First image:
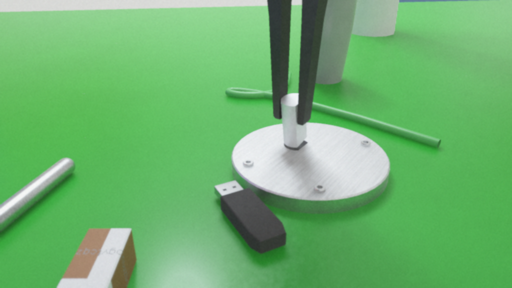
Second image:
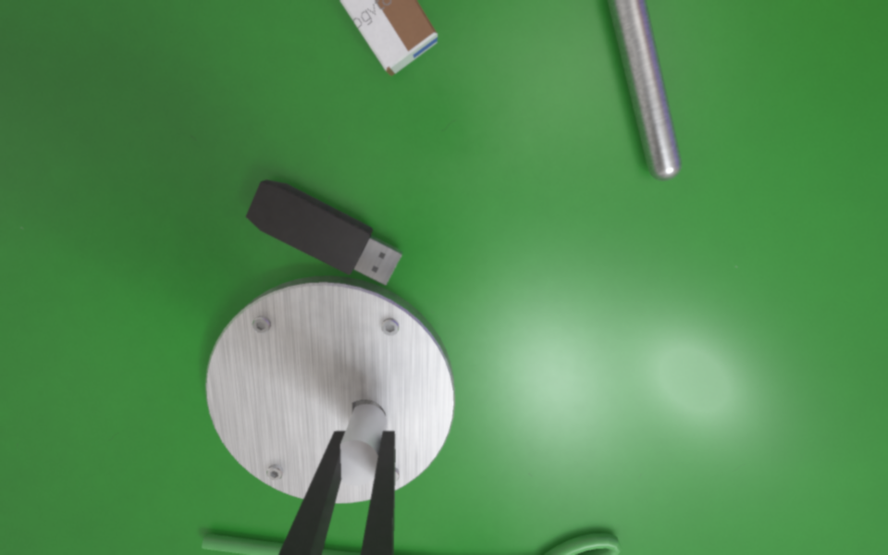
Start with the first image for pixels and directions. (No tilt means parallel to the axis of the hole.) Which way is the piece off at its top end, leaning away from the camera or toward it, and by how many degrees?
Toward the camera, 8°
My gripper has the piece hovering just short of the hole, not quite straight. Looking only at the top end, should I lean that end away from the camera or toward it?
Away from the camera.
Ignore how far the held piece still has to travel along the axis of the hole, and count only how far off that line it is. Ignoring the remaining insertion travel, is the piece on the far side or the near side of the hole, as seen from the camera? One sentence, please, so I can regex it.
It is on the far side.
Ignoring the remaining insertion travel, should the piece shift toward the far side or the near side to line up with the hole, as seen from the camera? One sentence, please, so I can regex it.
It should shift toward the near side.
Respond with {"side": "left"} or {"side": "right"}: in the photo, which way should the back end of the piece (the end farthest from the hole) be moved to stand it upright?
{"side": "right"}
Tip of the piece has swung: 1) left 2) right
2
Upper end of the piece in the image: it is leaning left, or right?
left
